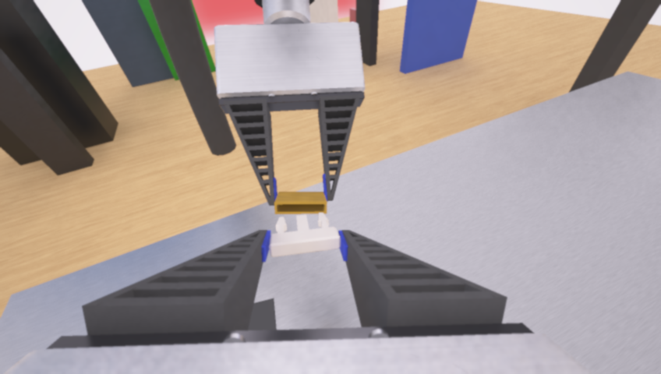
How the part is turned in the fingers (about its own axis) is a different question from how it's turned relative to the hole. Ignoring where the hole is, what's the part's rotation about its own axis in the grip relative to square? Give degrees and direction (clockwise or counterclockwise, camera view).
5.9° counterclockwise
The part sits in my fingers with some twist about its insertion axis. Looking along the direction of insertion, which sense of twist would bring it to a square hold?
Clockwise
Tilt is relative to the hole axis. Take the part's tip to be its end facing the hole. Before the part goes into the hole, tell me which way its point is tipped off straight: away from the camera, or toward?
Toward
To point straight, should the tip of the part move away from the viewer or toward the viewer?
away
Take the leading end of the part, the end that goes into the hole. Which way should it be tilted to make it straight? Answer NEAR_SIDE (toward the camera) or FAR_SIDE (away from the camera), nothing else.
FAR_SIDE
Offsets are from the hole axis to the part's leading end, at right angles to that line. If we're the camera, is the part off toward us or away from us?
away from us
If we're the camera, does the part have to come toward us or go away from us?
toward us
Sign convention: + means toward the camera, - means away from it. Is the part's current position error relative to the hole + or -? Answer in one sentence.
The error is -.
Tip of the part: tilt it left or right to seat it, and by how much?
Right by 3.1°
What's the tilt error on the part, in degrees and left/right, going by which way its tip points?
3.1° left
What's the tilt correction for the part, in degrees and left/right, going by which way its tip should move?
3.1° right
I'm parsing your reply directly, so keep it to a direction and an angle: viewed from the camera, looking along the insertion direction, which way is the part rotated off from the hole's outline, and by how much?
counterclockwise 4.9°
